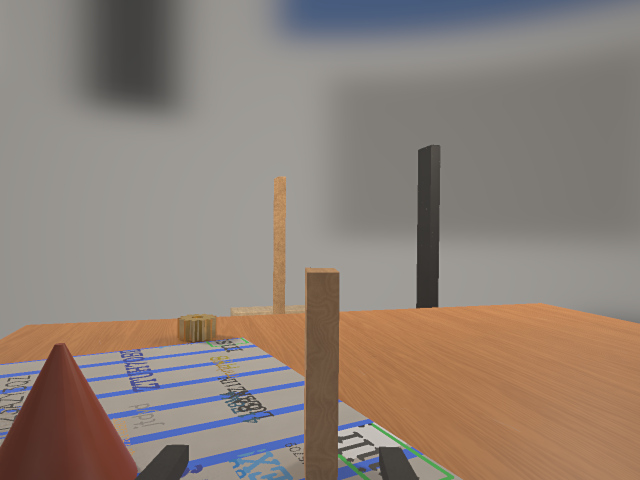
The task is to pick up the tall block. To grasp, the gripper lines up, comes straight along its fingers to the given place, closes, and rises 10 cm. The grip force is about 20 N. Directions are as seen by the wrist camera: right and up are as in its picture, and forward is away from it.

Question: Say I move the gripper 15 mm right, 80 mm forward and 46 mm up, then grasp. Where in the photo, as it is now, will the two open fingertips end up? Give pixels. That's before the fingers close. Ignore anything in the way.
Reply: (265, 283) and (387, 284)

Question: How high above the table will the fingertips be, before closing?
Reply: 97 mm

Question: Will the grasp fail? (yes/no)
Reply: no

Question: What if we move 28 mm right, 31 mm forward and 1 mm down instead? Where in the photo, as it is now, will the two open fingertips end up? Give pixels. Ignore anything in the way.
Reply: (282, 416) and (439, 418)

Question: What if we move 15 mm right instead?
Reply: (234, 452) and (424, 454)

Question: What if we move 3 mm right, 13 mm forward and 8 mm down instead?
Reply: (208, 457) and (382, 459)

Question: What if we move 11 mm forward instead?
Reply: (198, 437) and (374, 439)

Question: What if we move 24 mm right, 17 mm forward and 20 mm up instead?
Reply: (268, 374) and (438, 375)

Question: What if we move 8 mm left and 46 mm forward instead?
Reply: (201, 401) and (344, 402)
